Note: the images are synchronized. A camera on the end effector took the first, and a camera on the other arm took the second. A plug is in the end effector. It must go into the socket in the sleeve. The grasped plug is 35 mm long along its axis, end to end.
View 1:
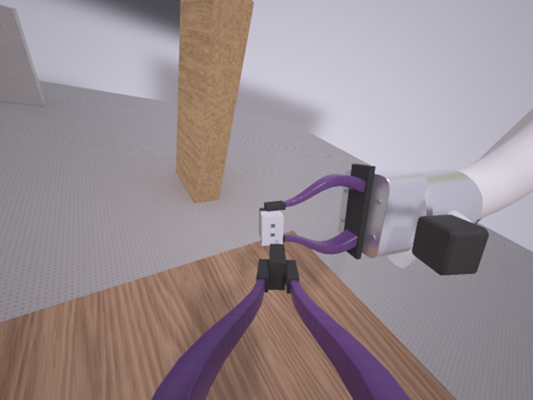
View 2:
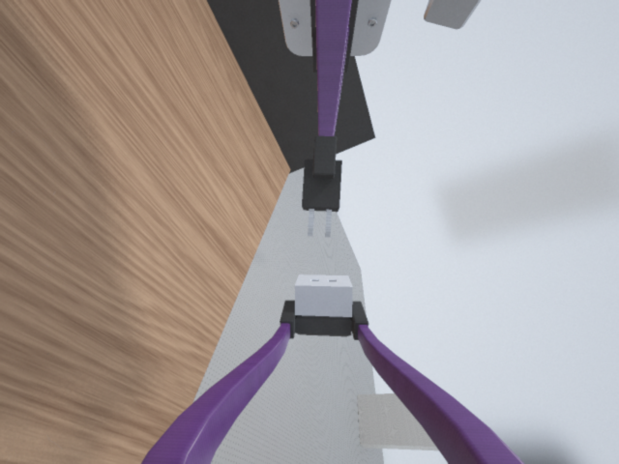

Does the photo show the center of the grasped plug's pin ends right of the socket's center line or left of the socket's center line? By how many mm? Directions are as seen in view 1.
2 mm left
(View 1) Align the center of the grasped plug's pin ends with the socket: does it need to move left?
no
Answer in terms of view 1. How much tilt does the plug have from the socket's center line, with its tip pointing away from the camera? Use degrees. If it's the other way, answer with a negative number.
6
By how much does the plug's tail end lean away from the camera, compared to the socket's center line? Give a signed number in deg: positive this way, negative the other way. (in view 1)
-6
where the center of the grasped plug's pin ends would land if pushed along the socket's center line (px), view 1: x=271, y=233
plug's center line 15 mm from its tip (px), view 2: x=320, y=204
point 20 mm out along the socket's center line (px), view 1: x=277, y=243
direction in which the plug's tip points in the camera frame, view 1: [0.05, -0.26, 0.96]
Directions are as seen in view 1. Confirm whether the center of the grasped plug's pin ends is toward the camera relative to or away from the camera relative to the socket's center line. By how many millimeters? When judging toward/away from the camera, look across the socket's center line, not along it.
2 mm away
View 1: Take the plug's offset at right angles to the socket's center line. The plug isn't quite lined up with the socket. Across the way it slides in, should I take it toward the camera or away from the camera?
toward
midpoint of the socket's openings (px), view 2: x=323, y=280
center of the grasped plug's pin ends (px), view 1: x=276, y=246
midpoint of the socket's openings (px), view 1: x=272, y=231
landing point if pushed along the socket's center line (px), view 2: x=318, y=279
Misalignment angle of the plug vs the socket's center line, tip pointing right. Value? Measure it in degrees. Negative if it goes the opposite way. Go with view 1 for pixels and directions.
8
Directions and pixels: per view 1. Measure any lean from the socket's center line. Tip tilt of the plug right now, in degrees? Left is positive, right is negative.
-8°
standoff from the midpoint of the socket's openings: 20 mm
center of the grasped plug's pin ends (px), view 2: x=318, y=236
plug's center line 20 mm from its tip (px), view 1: x=276, y=262
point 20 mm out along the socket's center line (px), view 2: x=323, y=237
